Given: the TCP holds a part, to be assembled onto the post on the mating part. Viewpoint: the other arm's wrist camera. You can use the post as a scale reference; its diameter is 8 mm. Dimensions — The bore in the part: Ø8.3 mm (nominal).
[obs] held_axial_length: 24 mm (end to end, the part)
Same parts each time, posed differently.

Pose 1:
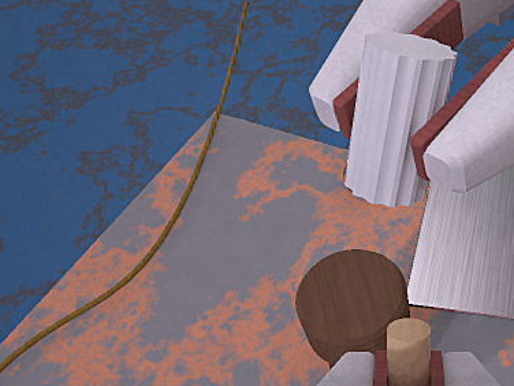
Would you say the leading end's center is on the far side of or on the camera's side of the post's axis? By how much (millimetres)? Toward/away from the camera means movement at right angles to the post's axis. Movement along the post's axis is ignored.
1.3 mm to the far side

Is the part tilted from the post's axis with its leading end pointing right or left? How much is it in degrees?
10° left

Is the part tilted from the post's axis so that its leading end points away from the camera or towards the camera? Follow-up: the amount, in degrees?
8° away

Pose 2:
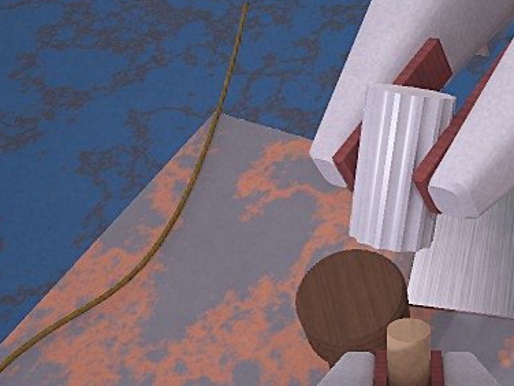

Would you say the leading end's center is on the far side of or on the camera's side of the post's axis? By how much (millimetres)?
3.6 mm to the camera's side

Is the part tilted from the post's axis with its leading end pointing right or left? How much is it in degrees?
8° left

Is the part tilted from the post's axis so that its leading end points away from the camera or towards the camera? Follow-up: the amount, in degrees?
5° towards

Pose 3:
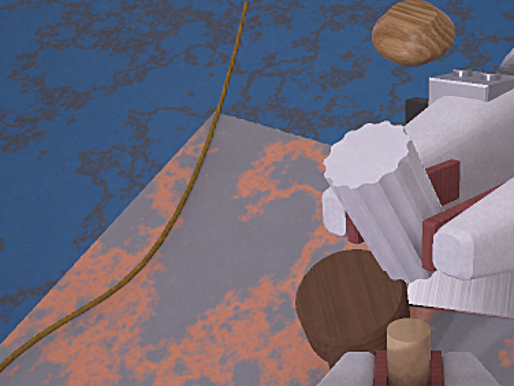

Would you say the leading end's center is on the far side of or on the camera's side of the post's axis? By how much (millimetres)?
1.6 mm to the far side

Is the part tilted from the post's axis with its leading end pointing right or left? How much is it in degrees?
19° right

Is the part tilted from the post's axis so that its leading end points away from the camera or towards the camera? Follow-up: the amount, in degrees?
26° away

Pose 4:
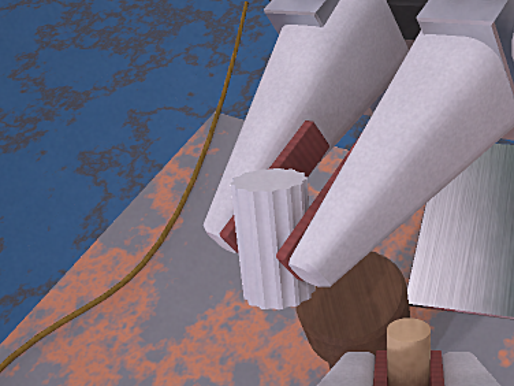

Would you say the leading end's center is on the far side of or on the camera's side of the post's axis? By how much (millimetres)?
15.7 mm to the far side

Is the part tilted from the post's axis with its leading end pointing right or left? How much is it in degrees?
0°

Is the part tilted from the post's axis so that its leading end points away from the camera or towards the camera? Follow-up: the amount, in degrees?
0°

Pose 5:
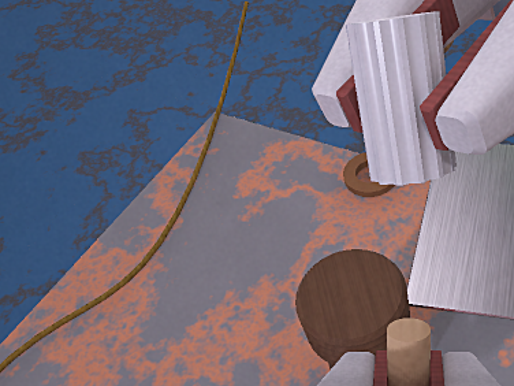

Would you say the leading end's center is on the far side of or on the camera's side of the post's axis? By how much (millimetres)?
1.8 mm to the camera's side

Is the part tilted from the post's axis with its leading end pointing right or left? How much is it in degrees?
8° right

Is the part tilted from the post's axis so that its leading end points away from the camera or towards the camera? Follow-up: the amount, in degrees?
3° towards

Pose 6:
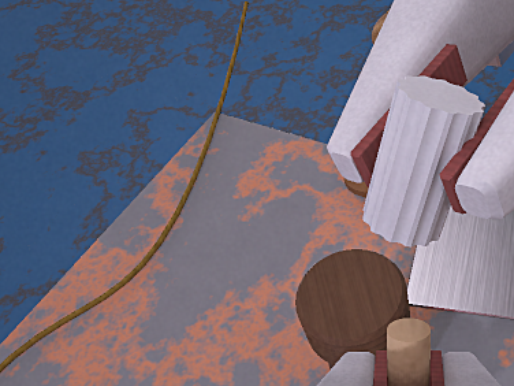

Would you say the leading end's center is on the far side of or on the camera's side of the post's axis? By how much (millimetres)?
1.2 mm to the far side

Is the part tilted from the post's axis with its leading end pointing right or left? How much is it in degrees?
15° left

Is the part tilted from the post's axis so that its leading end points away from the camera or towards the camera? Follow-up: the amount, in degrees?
10° away

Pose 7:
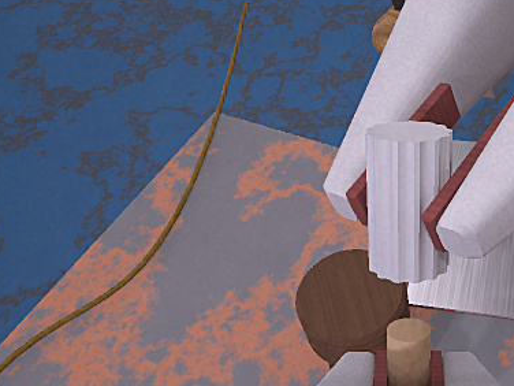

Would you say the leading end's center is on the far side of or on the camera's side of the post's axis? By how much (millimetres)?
0.0 mm

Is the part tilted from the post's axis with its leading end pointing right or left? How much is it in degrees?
0°

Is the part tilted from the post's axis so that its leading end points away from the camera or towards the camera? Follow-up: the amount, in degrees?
0°

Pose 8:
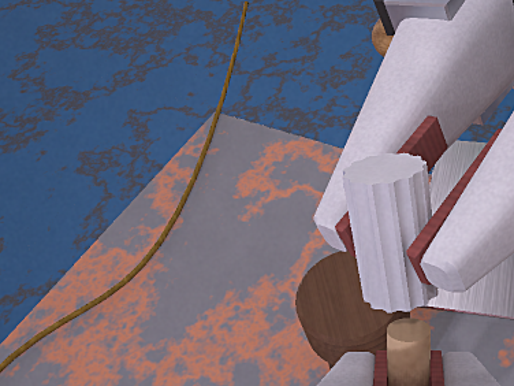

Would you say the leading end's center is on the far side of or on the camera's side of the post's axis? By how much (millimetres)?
1.8 mm to the far side

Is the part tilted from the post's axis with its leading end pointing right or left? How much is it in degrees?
7° right

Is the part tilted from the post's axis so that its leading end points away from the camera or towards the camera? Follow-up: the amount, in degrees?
3° away
